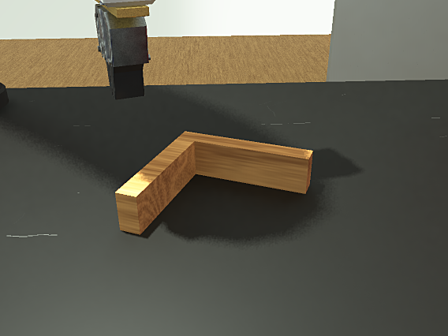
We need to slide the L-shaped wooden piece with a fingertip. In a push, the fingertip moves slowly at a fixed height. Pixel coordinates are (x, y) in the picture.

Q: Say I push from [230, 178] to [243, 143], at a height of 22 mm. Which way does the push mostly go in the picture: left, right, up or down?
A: up

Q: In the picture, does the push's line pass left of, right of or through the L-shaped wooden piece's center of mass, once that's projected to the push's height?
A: Right of it

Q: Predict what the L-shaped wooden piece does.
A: It slides, and turns counterclockwise by about 25° (seen from above).
